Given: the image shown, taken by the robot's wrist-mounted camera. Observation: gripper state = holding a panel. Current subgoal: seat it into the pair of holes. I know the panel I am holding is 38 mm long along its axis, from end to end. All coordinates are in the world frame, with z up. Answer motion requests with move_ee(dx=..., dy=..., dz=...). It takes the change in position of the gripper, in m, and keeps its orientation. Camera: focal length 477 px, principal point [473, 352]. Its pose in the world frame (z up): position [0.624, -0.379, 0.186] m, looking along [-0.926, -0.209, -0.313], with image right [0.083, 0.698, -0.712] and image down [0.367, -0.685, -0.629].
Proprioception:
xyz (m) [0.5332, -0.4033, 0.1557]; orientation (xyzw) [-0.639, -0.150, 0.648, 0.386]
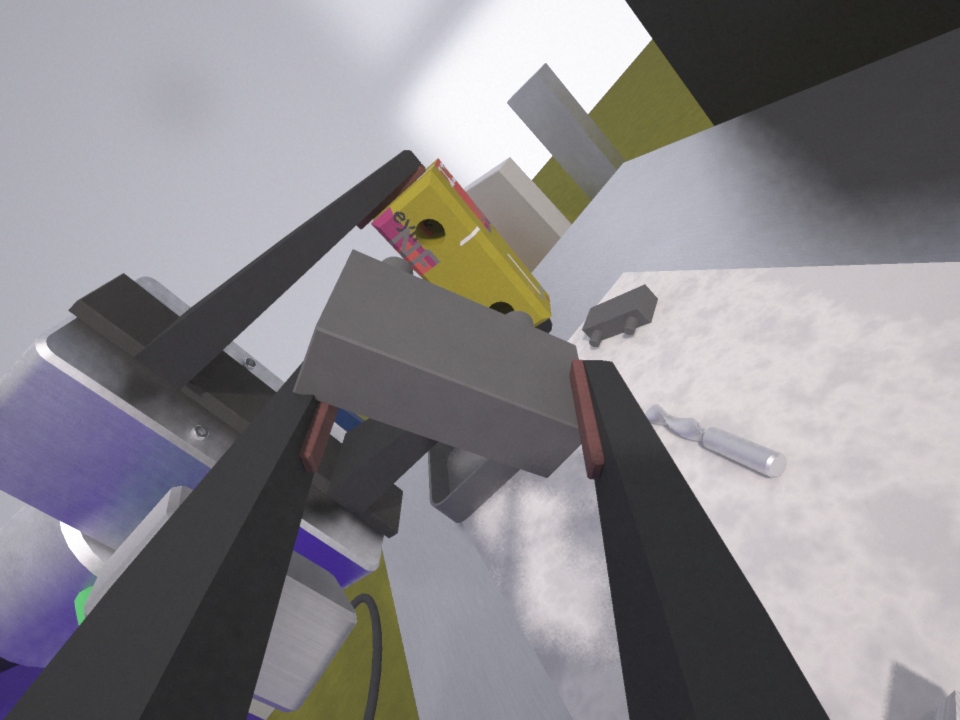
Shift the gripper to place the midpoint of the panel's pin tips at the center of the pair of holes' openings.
move_ee(dx=-0.0254, dy=0.0026, dz=-0.0029)
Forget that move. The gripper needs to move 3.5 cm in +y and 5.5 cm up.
move_ee(dx=0.0000, dy=0.0350, dz=0.0550)
